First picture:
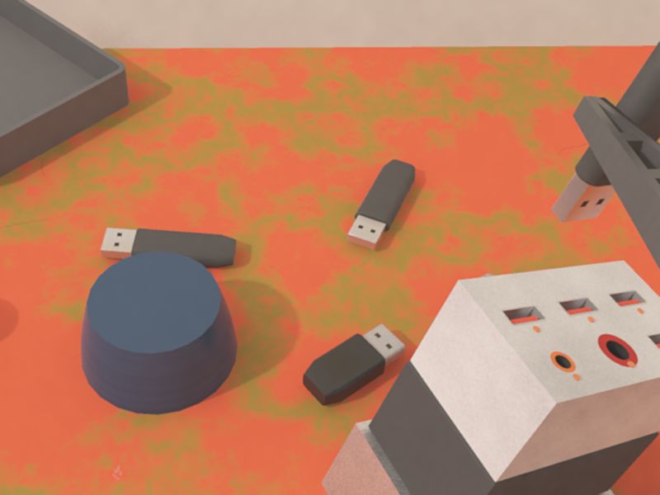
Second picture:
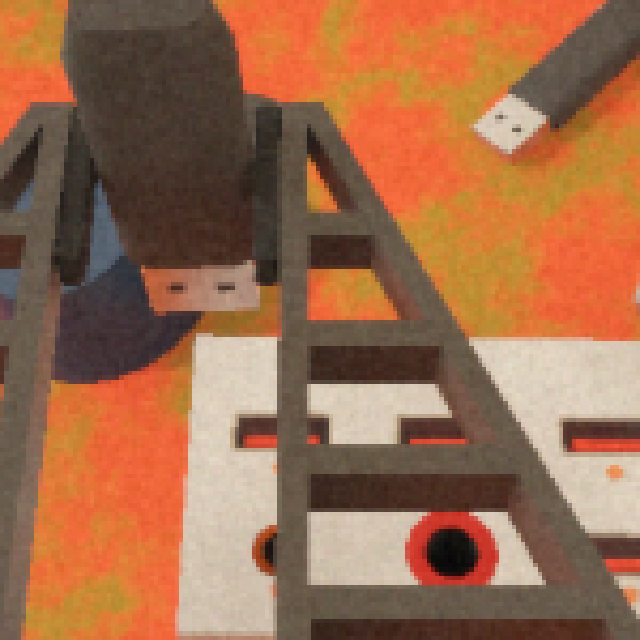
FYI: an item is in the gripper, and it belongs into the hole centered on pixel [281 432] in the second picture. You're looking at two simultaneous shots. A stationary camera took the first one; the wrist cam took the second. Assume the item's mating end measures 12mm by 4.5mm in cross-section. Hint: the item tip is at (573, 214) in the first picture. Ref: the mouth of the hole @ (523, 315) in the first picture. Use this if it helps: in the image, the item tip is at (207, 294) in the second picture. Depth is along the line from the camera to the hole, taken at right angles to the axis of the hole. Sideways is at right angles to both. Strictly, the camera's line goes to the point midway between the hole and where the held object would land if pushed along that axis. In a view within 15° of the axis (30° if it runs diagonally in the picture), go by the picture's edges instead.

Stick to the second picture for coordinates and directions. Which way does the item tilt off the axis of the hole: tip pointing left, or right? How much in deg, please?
Right, 4°
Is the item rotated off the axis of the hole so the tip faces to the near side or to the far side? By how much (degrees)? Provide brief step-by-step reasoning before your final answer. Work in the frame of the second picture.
If it were straight, the item would be seen about 32° from end-on
It's seen about 29° from end-on
Its rear end leans 32 - 29 = 3° to the near side, so its tip points to the far side
Answer: Far side, 3°
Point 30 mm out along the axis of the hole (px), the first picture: (583, 227)
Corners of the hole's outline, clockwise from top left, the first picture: (501, 311), (534, 306), (545, 319), (512, 324)
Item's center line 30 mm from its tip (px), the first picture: (646, 110)
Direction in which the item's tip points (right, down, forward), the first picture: [-0.33, 0.69, 0.64]
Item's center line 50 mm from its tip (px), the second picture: (139, 9)
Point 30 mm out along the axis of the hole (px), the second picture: (279, 315)
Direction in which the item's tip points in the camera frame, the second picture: [0.06, 0.55, 0.83]
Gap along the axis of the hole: 35.1 mm
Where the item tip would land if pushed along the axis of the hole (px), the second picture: (221, 435)
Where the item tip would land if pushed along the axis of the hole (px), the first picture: (503, 319)
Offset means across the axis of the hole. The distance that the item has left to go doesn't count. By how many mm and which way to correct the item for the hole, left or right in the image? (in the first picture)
3.6 mm right
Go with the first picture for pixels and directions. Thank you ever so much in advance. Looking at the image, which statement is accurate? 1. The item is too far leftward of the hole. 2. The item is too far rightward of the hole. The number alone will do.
1
